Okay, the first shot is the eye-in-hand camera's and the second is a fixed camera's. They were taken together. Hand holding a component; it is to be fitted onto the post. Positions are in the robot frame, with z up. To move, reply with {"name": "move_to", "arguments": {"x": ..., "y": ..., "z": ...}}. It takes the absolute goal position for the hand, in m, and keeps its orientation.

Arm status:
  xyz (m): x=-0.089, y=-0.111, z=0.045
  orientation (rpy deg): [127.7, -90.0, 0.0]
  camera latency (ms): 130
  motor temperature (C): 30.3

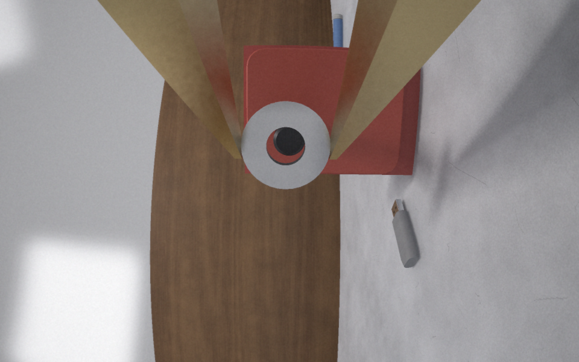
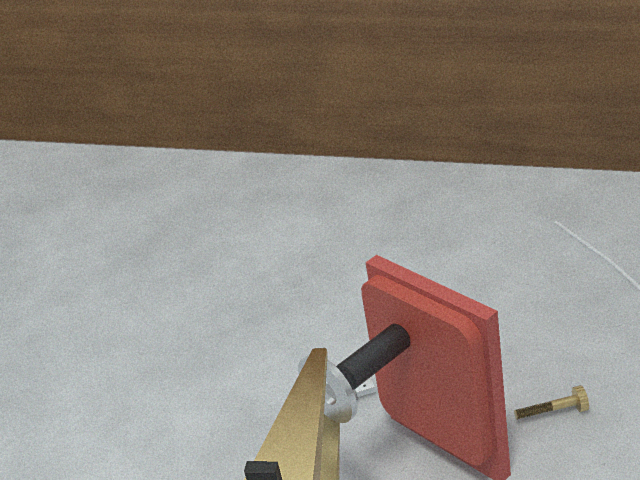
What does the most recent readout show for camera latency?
130 ms

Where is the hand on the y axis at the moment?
-0.111 m

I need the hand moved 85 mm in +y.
{"name": "move_to", "arguments": {"x": -0.089, "y": -0.026, "z": 0.045}}
